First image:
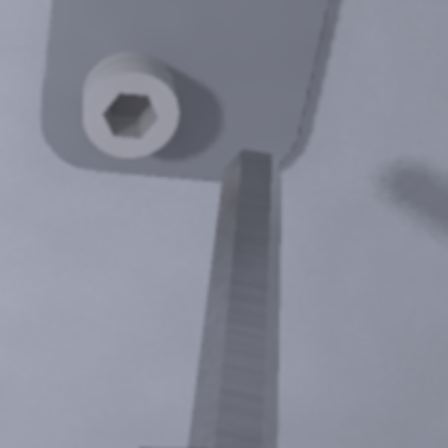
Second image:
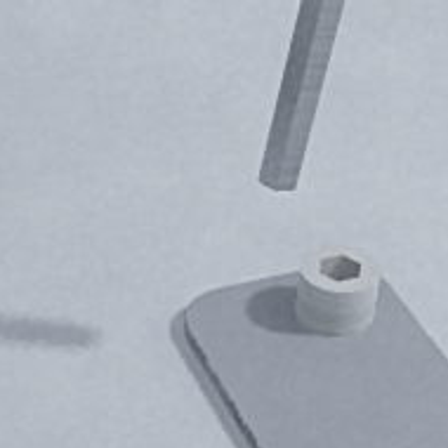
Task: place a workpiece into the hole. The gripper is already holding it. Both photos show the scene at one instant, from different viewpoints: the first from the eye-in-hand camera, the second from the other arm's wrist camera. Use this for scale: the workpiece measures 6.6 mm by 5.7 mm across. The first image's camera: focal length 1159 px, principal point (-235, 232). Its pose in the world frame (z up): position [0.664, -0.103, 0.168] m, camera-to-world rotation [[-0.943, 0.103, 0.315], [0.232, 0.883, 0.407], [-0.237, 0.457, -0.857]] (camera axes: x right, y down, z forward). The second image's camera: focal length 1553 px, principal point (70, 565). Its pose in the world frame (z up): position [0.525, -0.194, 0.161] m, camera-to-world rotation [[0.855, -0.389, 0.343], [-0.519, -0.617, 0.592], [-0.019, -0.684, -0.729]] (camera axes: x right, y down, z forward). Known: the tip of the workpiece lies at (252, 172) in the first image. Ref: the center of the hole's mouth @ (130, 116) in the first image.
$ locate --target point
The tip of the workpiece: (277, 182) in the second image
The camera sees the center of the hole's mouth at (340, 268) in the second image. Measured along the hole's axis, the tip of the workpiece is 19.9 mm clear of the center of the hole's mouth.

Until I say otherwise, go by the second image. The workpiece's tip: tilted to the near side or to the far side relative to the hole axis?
near side
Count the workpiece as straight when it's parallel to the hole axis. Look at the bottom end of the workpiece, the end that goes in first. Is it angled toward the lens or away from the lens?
toward
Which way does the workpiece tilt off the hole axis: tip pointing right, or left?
left
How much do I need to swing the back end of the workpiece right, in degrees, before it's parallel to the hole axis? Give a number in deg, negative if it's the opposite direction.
-8
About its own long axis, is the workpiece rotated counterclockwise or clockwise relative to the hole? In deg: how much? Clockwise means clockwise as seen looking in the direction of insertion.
clockwise, 1°
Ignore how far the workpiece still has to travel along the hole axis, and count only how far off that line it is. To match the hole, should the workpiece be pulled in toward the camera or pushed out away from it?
Pushed out
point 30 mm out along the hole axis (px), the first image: (138, 212)
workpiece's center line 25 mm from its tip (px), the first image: (246, 264)
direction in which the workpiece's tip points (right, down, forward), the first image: [0.37, -0.42, 0.83]
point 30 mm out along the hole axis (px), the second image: (362, 98)
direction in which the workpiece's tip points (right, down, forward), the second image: [-0.13, 0.70, 0.71]
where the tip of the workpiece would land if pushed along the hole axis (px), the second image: (267, 291)
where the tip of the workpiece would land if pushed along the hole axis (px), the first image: (234, 111)
